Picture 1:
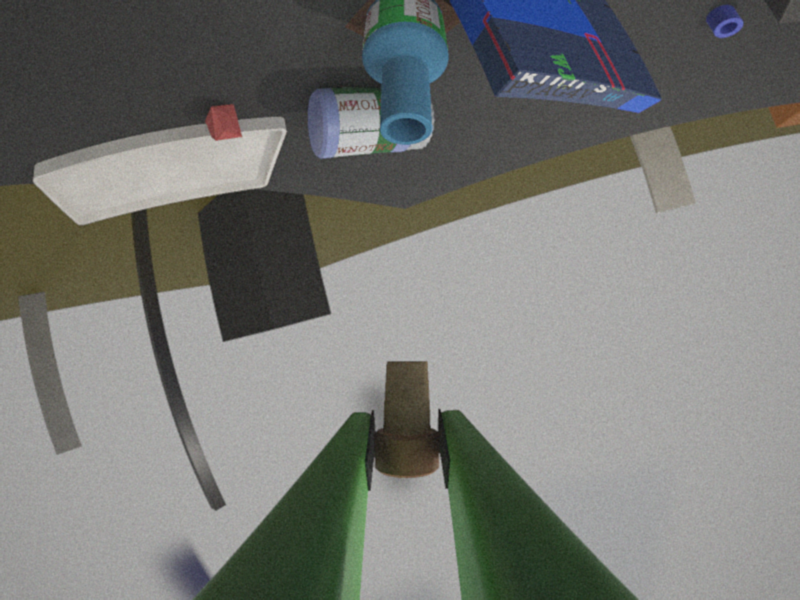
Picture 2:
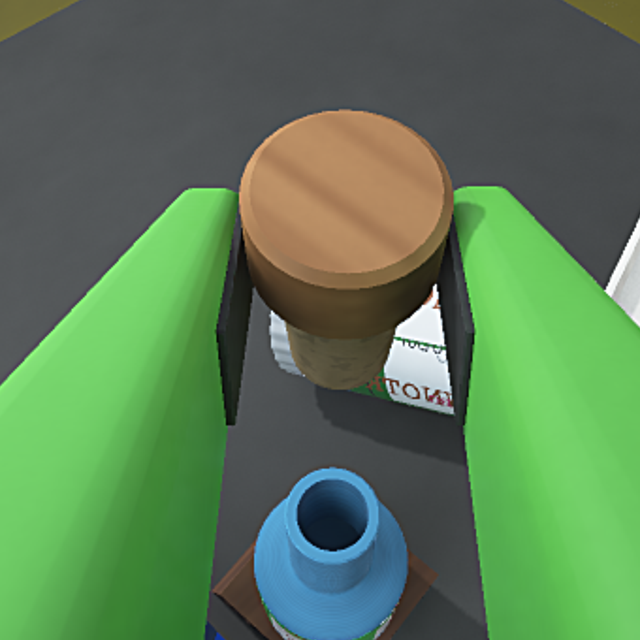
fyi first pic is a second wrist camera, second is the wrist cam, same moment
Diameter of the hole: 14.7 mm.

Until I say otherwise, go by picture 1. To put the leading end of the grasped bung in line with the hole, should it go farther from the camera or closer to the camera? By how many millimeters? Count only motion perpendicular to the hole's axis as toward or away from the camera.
Closer, 0.2 mm
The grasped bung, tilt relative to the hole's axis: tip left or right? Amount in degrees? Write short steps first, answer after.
Tip at (407, 361)
30 mm back along its center line: (406, 459)
If it were straight, that would be at (406, 459)
The difference has a component of 0.1 px left
At about 3.35 px/mm, that's 0.1 / 3.35 = 0.0 mm
Its tail end leans asin(0.0 / 30) = 0° that way
Answer: 0 deg
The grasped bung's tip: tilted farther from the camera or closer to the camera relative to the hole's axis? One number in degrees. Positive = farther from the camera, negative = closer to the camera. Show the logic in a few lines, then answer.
If it were straight, the grasped bung would be seen about 89° from end-on
It's seen about 89° from end-on
Its tail end leans 89 - 89 = 0°
Answer: 0
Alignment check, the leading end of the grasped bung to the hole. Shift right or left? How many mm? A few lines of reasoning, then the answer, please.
Tip at (407, 361), hole at (406, 130)
Gap along the axis ≈ 81.9 mm
Pushed straight in, it lands at (405, 130)
Its miss has a component of 0.4 px left
Scale that way ≈ 2.72 px/mm
Offset = 0.4 / 2.72 = 0.1 mm
Answer: Right, 0.1 mm
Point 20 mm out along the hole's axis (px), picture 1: (406, 175)
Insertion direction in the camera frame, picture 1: [0.00, -0.98, 0.19]
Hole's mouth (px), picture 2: (332, 514)
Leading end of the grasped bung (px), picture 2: (340, 343)
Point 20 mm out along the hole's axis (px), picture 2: (333, 486)
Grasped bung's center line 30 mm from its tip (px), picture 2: (345, 207)
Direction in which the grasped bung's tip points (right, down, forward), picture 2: [0.00, 0.48, 0.88]
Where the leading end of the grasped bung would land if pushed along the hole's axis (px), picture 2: (333, 513)
